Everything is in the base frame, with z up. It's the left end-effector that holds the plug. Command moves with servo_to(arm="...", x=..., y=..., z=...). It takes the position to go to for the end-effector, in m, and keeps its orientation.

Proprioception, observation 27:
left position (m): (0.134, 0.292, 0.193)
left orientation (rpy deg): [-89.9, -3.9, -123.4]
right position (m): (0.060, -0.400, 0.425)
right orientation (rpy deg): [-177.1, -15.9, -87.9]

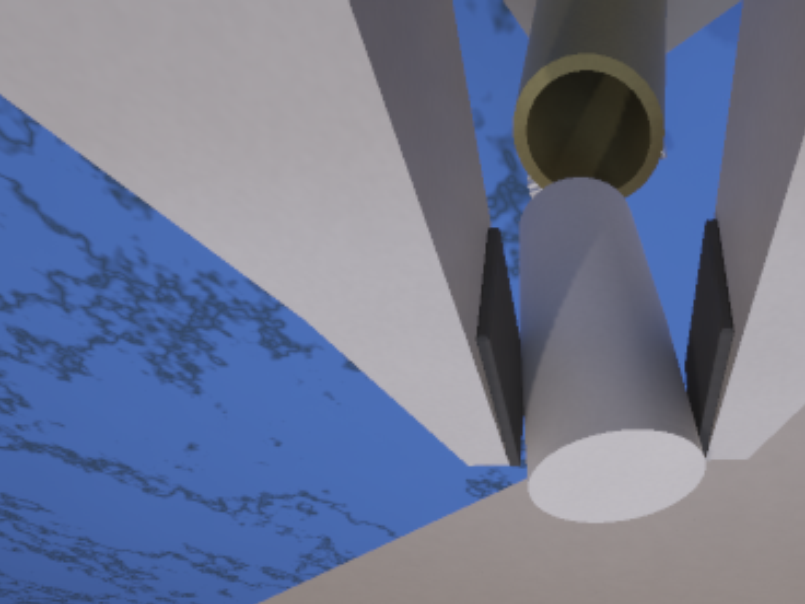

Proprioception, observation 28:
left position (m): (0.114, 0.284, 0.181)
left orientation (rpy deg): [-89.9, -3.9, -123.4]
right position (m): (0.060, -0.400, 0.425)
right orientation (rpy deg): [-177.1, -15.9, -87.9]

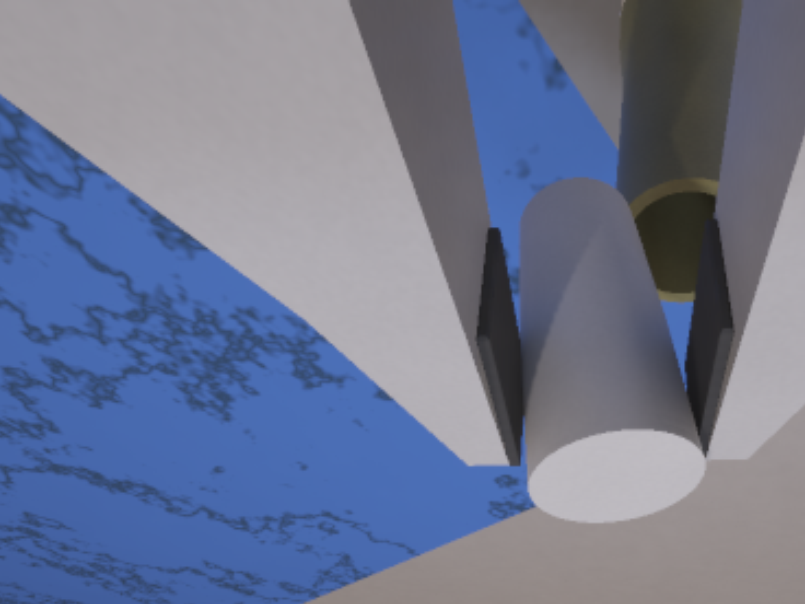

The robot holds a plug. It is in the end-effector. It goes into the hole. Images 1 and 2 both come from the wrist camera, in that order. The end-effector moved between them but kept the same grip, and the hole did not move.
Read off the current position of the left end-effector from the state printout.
(0.114, 0.284, 0.181)
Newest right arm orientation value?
[-177.1, -15.9, -87.9]
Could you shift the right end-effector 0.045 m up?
servo_to(arm="right", x=0.060, y=-0.400, z=0.470)
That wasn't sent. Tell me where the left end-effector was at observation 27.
(0.134, 0.292, 0.193)
